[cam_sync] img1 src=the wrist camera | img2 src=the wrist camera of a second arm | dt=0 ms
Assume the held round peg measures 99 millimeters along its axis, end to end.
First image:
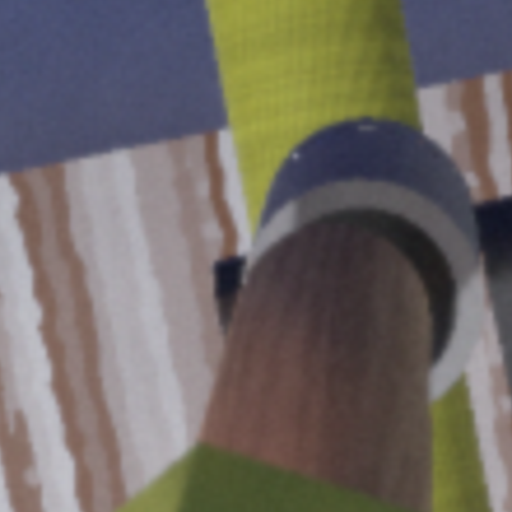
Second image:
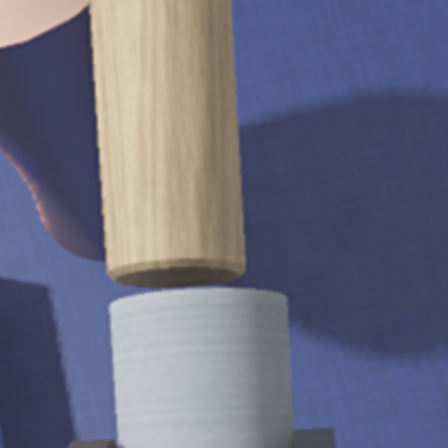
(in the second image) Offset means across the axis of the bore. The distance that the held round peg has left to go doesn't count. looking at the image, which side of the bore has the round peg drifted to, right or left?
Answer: left
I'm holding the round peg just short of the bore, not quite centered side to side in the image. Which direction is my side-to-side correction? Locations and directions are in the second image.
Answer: Rightward.
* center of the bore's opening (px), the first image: [362, 304]
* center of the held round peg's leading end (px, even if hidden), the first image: [333, 318]
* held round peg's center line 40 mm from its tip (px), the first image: [312, 481]
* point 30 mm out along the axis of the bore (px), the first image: [352, 415]
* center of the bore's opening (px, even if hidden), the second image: [199, 303]
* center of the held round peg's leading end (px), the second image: [177, 278]
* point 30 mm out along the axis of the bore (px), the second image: [183, 39]
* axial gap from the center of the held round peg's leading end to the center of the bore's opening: 3 mm
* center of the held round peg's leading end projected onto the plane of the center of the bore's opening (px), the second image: [179, 304]
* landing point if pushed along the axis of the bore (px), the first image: [334, 309]
